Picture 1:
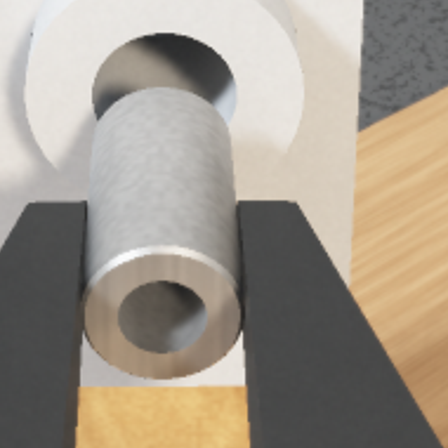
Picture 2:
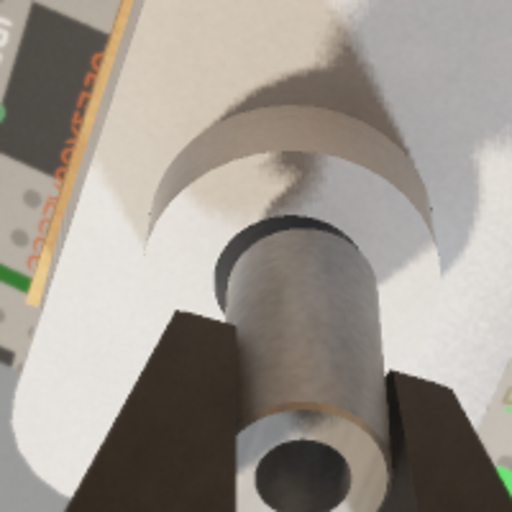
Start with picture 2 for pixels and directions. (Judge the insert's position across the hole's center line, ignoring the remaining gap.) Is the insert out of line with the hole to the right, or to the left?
right

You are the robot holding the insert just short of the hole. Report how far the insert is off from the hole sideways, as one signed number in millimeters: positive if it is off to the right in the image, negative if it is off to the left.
+1.0 mm

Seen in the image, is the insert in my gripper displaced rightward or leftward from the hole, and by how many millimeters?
Rightward, 1.0 mm

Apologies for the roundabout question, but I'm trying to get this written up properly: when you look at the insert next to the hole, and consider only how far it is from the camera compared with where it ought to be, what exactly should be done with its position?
Move it farther from the camera

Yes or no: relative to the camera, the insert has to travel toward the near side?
No

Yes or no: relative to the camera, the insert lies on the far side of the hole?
No
